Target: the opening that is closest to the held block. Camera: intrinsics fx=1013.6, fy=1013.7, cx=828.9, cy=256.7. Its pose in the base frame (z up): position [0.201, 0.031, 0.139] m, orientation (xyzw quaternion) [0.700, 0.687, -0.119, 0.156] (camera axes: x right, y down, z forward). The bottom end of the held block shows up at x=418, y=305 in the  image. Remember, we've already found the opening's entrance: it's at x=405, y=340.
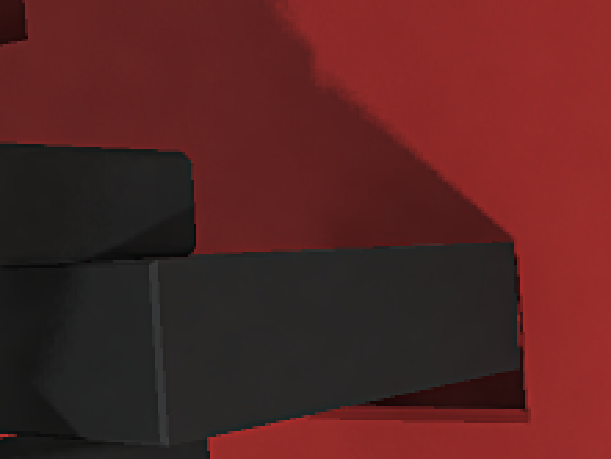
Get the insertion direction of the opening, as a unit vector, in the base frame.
[0.00, 0.00, -1.00]
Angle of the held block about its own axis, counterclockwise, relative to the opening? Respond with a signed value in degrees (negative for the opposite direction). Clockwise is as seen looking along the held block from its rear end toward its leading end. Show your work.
Across its leading end, its midline runs from x=415, y=248 to x=421, y=362
Matched to the opening, that would run from x=414, y=248 to x=422, y=362
So it's rolled about 1° clockwise
=> -1
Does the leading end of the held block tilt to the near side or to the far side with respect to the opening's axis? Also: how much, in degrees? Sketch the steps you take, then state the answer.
If it were straight, the held block would be seen about 45° from end-on
It's seen about 45° from end-on
Its rear end leans 45 - 45 = 0°
=> 0 degrees
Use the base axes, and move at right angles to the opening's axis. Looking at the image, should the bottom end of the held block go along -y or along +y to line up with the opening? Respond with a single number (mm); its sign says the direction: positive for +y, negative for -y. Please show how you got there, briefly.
Move toward the bottom of the picture ≈ 4.3 mm, along [0.99, 0.13, 0.00]
Move to the far side ≈ 3.5 mm, along [0.13, -0.99, 0.00]
y: 4.3 × 0.13 + 3.5 × -0.99 = -2.9 mm
=> -2.9
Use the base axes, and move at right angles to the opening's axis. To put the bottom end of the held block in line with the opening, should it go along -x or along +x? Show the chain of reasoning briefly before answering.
Move toward the bottom of the picture ≈ 4.3 mm, along [0.99, 0.13, 0.00]
Move to the far side ≈ 3.5 mm, along [0.13, -0.99, 0.00]
x: 4.3 × 0.99 + 3.5 × 0.13 = 4.7 mm
=> +x
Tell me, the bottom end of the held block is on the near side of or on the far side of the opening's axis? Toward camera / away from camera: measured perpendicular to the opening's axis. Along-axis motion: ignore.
near side
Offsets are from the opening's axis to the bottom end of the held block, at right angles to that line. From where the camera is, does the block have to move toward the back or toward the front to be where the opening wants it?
back
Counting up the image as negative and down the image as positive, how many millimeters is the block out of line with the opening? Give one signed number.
-4.3 mm
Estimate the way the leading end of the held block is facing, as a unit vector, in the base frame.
[0.01, 0.01, -1.00]
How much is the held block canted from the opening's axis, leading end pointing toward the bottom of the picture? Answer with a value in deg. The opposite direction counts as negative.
0
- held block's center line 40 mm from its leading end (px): x=99, y=343
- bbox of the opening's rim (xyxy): [302, 264, 519, 411]
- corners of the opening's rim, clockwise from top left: x=302, y=275, x=508, y=264, x=519, y=411, x=313, y=408
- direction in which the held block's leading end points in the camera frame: [0.39, -0.05, 0.92]
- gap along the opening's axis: 0.4 mm
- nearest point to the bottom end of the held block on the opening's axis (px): x=403, y=340
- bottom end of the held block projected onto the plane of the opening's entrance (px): x=420, y=305
